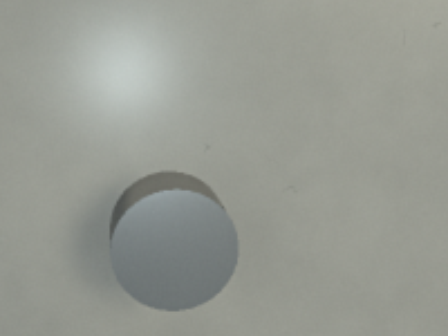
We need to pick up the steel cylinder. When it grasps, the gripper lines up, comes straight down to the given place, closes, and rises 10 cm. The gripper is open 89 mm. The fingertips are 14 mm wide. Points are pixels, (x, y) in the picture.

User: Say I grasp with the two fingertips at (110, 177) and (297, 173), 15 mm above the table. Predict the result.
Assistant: A finger catches its edge, and pushes it aside.
